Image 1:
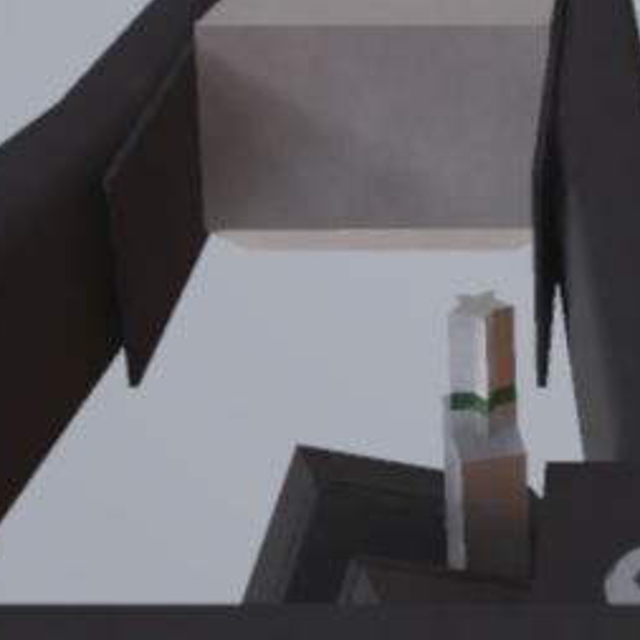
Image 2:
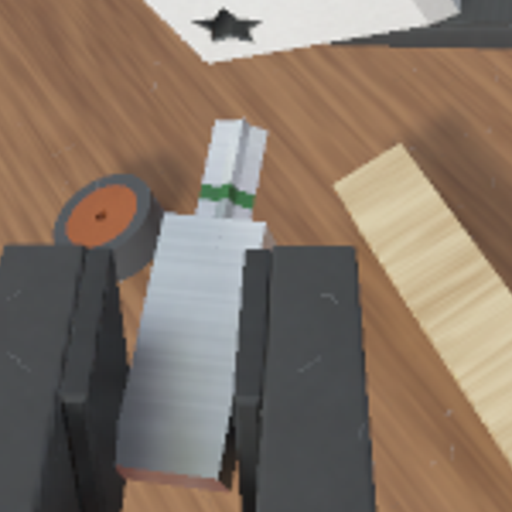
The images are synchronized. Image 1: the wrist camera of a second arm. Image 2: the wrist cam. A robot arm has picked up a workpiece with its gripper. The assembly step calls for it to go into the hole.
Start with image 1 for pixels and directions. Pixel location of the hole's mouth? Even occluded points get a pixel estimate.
x=460, y=159
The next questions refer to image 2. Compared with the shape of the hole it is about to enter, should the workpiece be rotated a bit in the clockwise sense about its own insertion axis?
No
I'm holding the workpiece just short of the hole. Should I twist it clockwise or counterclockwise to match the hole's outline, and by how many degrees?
Counterclockwise, 15 degrees.
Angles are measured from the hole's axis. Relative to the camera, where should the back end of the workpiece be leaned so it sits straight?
Toward the camera
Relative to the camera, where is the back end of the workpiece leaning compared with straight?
Away from the camera
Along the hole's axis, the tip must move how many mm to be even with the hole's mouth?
11.1 mm
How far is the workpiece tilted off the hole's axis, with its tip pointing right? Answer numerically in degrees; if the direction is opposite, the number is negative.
5
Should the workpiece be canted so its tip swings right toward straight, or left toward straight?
Left
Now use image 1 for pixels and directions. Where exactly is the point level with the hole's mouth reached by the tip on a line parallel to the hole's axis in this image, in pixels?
x=476, y=167
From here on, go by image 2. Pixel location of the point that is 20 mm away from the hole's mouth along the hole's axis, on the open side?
x=209, y=208
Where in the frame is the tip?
x=240, y=128
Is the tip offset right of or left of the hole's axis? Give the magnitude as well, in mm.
2.2 mm right
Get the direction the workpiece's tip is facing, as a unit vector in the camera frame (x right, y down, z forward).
[0.16, -0.87, 0.46]
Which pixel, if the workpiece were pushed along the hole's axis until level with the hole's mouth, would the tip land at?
x=250, y=31
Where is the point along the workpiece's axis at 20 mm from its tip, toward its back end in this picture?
x=201, y=324
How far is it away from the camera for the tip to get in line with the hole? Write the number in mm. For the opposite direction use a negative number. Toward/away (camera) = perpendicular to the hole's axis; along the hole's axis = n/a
-0.3
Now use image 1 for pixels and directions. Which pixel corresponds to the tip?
x=479, y=304
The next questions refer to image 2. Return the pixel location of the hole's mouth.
x=228, y=27
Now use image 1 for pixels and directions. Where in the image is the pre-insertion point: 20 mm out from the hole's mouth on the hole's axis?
x=465, y=402
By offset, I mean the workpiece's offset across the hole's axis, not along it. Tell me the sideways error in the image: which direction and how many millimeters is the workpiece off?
Right, 1.2 mm
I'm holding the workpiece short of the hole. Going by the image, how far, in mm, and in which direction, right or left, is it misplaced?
1.2 mm, right
